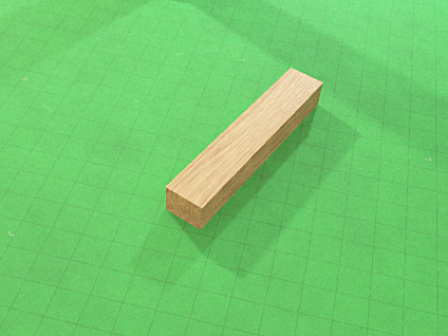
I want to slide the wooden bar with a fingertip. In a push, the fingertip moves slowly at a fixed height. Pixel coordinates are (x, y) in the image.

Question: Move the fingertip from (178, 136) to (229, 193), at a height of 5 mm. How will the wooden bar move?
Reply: It slides, and turns counterclockwise by about 25° (seen from above).
